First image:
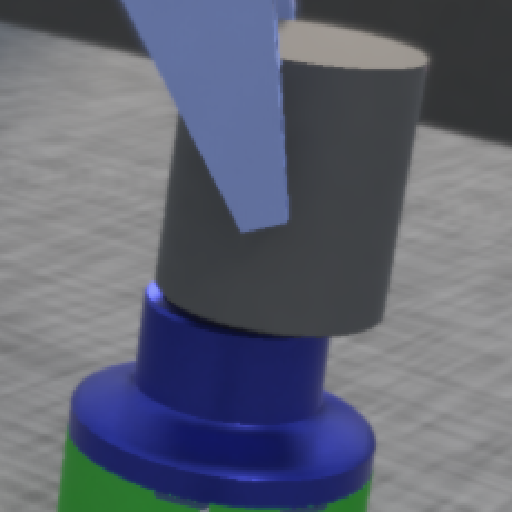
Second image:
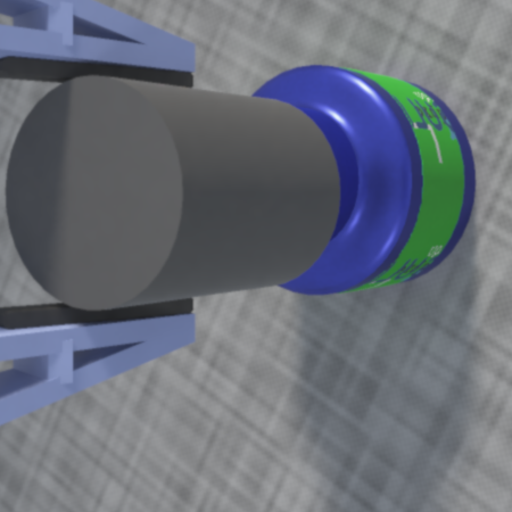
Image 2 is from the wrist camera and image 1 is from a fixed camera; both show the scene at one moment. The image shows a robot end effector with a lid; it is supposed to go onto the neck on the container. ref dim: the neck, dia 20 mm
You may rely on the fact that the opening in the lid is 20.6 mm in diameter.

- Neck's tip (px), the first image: (238, 302)
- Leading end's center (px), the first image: (267, 297)
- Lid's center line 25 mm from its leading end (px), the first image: (305, 62)
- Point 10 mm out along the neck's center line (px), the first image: (251, 210)
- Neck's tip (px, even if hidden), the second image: (251, 178)
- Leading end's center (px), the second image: (261, 192)
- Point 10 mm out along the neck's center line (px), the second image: (195, 177)
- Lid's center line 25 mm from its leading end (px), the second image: (106, 192)
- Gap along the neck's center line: 1.5 mm
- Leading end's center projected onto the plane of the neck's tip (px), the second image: (269, 192)
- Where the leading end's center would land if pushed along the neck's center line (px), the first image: (265, 311)

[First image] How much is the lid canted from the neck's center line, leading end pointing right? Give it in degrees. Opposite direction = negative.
-1

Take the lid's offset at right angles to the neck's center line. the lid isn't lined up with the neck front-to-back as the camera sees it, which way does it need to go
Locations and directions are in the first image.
back, away from the camera

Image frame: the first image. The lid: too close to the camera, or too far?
Too close

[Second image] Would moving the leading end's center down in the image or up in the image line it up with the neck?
Up

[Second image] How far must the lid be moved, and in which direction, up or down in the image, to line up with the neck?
1.8 mm up
